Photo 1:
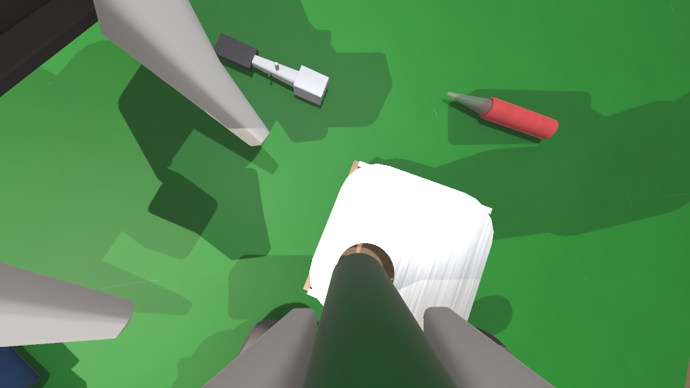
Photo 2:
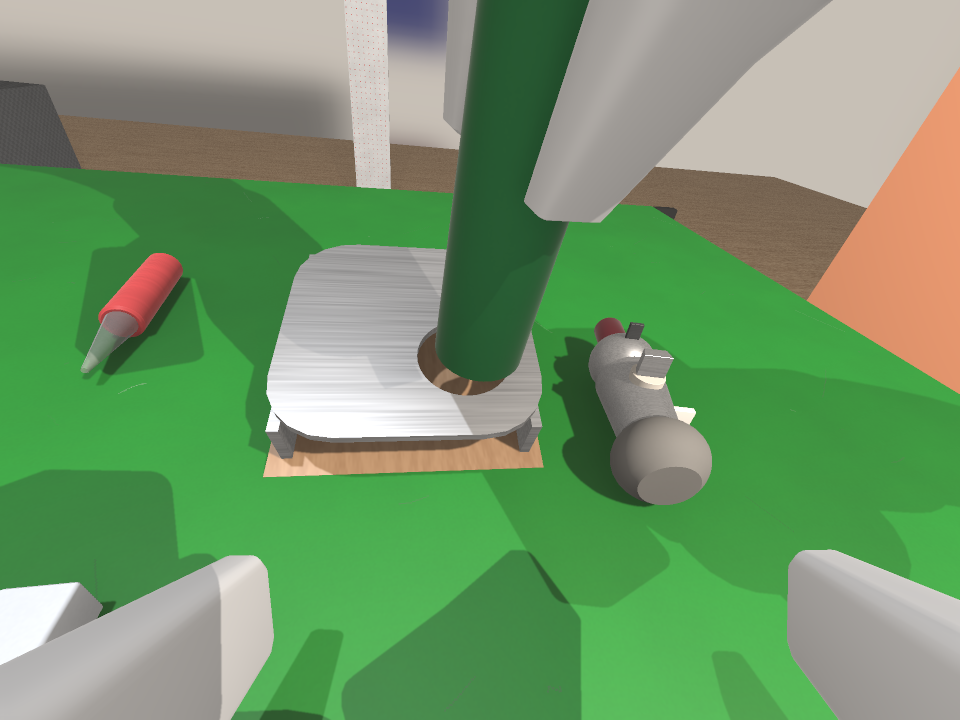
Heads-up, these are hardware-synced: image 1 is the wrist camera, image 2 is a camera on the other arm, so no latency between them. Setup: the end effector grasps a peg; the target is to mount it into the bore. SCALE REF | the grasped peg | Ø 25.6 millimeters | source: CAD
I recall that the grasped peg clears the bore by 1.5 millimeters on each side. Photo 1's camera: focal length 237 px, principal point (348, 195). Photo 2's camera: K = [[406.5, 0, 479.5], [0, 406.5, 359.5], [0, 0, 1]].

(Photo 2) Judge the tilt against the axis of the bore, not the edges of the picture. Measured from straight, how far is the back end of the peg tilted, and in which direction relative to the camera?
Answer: 6°, away from the camera
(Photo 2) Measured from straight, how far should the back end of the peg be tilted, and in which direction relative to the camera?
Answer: 6°, toward the camera
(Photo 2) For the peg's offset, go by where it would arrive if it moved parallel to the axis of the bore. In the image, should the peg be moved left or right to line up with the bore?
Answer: Left
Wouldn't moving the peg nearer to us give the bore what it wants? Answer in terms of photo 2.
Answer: No
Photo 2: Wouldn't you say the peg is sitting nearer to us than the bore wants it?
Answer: Yes
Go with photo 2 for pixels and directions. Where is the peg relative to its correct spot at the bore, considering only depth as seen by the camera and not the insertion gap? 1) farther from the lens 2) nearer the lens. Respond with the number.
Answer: 2
